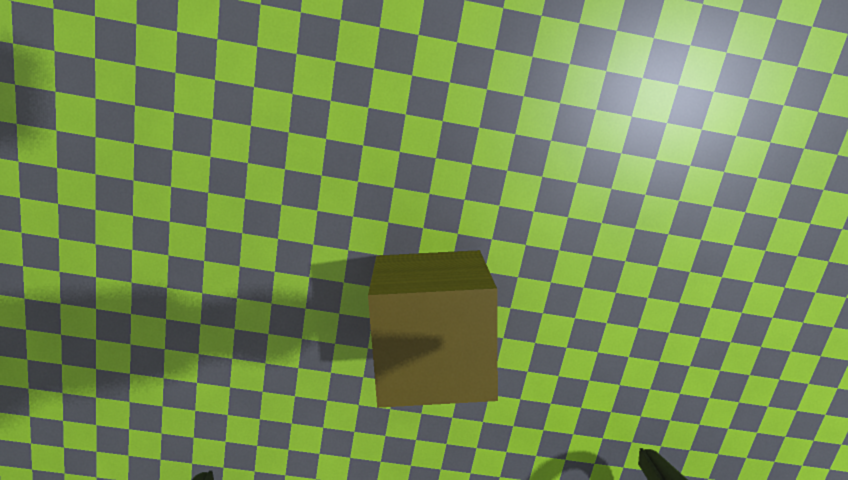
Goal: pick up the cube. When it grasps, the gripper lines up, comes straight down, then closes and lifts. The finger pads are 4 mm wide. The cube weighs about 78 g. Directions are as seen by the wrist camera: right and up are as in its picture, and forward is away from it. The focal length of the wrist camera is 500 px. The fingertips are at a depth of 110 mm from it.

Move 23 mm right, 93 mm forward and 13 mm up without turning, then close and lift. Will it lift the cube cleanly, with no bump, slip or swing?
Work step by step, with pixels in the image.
Open fingertips: (367, 335) and (596, 324)
Their height above the table: 19 mm
Way in: clear.
The fingers overlap it by 25 mm from their tips.
Width at the pads: 44 mm
Once gripped, the pads press on it about 5° from head-on.
Weight: about 78 g
Center of mass: (432, 322), 6 mm horizontally from the middle of where it's gripped
The pads can hold that.
Answer: Yes

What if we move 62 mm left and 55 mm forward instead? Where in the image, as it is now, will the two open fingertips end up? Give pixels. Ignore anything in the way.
(94, 398) and (378, 384)

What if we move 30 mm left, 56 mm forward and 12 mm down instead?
(195, 434) and (475, 420)
